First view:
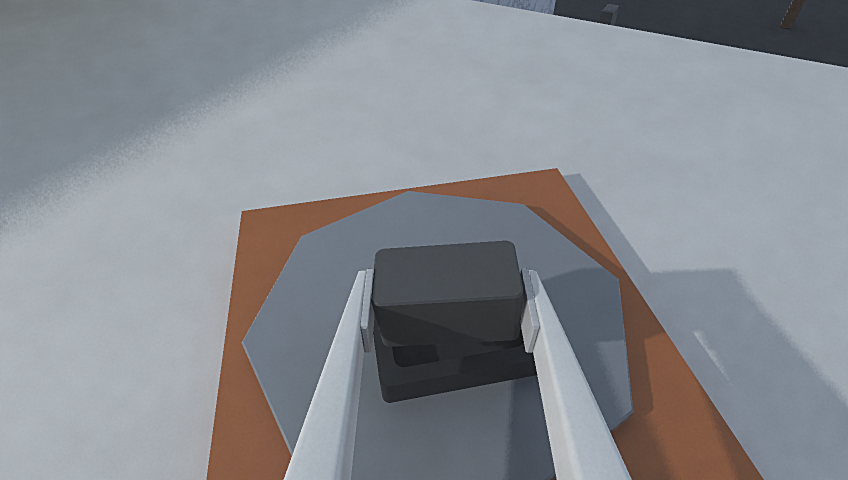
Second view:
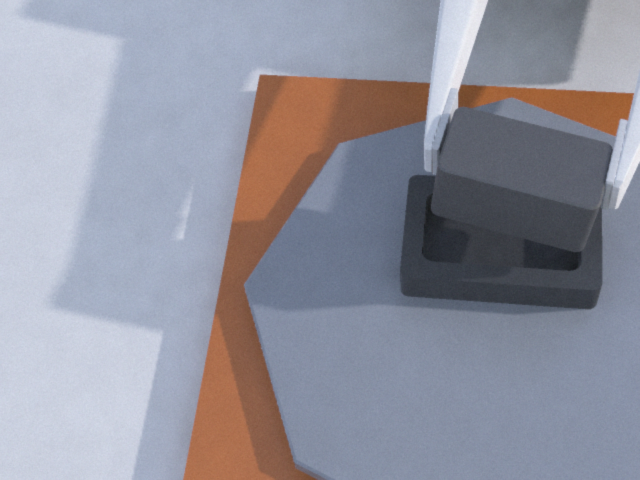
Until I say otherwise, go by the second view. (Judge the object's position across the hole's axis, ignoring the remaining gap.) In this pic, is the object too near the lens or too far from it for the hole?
Too far
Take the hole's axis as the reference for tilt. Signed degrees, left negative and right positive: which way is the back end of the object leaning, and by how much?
+4.2°
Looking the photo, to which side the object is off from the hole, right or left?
Right
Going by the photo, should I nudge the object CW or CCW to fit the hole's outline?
Nudge it 10.8° CCW.
